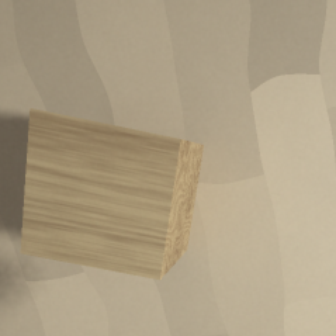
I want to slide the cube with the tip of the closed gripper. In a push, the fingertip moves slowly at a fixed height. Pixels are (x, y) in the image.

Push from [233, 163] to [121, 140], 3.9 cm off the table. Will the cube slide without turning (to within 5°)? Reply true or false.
false
